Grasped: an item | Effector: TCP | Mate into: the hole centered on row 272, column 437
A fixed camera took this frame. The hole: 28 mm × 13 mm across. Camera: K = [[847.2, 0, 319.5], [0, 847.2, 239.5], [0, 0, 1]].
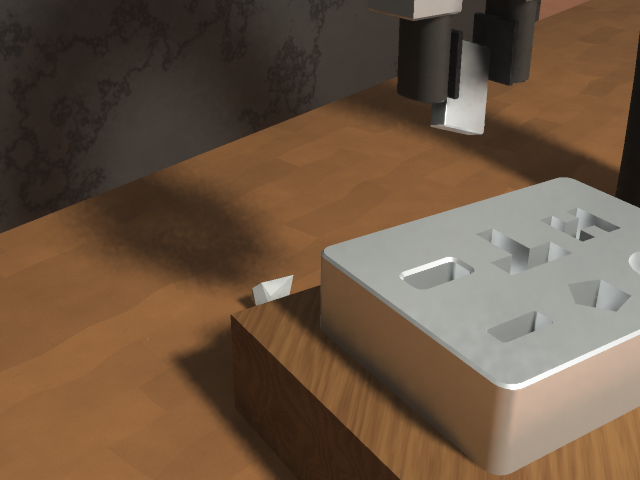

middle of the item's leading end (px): (456, 130)
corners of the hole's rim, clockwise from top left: (400, 275), (452, 257), (473, 270), (420, 289)
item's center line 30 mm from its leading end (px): (463, 56)
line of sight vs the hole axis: 60.7°
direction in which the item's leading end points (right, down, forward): [-0.09, 1.00, 0.00]
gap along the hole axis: 53 mm
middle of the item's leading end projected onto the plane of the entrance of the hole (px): (446, 248)
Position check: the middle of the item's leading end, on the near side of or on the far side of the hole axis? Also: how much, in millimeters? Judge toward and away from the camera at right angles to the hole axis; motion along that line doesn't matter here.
far side, 23 mm
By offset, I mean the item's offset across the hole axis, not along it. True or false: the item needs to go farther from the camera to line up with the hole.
False
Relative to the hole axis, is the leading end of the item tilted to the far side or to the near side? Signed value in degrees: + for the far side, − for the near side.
-27.7
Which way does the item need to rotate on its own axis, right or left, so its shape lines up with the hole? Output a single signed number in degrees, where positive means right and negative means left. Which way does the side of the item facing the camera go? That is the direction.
-3.6
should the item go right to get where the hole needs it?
no
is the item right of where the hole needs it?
yes
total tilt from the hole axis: 27.7°
